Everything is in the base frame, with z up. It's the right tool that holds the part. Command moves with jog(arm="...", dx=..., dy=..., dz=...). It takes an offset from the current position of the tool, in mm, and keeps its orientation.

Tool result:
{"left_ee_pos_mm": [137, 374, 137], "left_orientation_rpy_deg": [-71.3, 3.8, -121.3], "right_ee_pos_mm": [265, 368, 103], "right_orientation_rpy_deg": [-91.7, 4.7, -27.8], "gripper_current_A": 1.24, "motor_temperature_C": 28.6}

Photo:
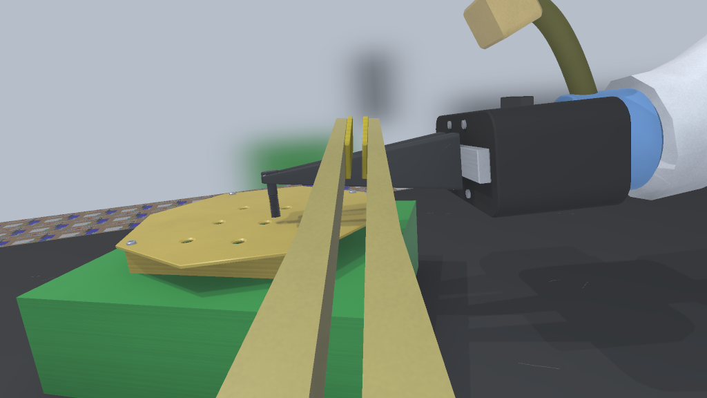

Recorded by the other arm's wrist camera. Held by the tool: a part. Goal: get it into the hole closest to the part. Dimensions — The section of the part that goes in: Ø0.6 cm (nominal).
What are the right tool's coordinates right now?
[265, 368, 103]
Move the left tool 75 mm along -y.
jog(arm="left", dx=0, dy=-75, dz=0)
